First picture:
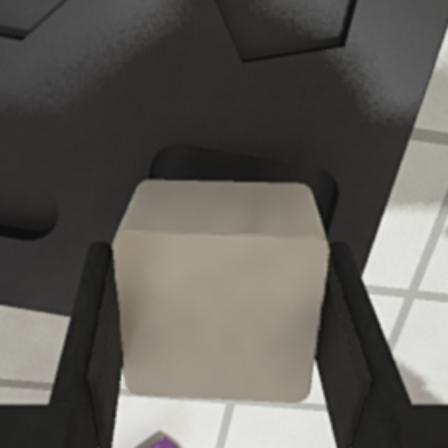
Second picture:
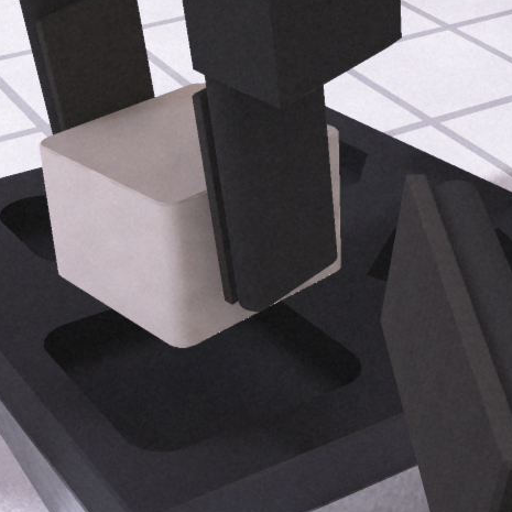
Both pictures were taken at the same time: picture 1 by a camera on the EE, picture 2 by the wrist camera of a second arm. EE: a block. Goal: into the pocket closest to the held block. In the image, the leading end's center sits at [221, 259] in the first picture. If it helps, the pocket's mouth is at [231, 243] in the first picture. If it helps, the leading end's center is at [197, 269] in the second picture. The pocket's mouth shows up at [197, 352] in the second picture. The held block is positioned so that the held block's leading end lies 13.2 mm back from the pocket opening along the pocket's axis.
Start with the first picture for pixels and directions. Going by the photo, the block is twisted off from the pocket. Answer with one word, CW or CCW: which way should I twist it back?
CW
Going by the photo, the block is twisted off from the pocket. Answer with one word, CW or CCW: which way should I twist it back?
CW
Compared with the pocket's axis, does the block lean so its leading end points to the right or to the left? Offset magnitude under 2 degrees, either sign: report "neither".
neither
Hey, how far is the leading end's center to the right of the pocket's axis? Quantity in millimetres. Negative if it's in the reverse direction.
-2
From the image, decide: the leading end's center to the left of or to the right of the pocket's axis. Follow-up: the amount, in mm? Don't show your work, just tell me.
Left, 2 mm
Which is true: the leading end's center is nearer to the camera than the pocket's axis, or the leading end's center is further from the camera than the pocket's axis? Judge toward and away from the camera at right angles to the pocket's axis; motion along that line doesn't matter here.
Nearer
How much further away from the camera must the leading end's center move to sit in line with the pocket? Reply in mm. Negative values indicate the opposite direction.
2
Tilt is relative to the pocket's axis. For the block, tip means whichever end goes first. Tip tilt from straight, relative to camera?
2° toward the camera.
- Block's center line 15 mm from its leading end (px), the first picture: [219, 300]
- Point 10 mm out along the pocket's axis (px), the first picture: [231, 263]
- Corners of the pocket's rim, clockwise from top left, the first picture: [153, 139], [346, 172], [298, 333], [132, 305]
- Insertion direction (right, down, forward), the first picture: [0.07, -0.46, 0.89]
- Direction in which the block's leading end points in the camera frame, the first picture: [0.07, -0.49, 0.87]
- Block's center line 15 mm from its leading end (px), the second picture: [189, 182]
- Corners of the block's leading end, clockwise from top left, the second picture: [52, 272], [209, 202], [348, 267], [181, 353]
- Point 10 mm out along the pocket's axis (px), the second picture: [194, 297]
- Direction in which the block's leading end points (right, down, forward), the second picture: [0.10, 0.88, 0.47]
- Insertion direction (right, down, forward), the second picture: [0.07, 0.89, 0.46]
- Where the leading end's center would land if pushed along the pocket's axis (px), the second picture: [200, 342]
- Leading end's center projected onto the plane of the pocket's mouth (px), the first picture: [222, 233]
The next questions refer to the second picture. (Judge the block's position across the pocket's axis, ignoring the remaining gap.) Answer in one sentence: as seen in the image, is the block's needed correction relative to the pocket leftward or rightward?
Its needed correction is leftward.
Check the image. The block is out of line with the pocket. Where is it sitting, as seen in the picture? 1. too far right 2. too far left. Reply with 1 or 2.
1
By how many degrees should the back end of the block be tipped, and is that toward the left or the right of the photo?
2°, toward the right.
